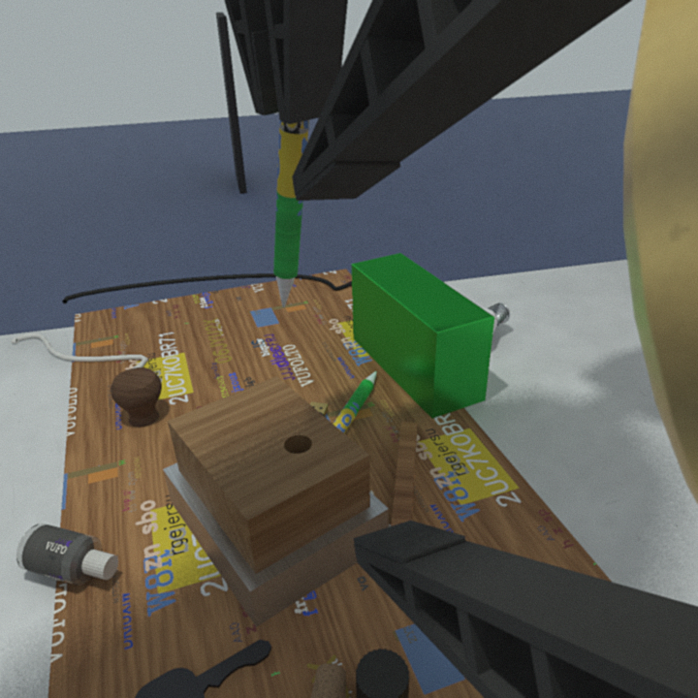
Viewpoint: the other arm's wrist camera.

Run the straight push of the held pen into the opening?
Not yet. Tilt the held pen's upper end 6.6° to the left and 12.7° away from the viewer, pivoting on its leading end. Then guide it straight in.
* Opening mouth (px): (298,444)
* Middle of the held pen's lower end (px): (283,306)
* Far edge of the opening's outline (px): (297,435)
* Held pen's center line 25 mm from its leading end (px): (286,257)
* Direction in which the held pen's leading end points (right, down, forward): [-0.12, 0.72, 0.68]
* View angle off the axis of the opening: 49.7°
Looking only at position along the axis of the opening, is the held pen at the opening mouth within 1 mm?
No
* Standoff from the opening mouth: 75 mm
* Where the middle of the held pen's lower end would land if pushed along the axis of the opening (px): (296,444)
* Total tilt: 14.3°
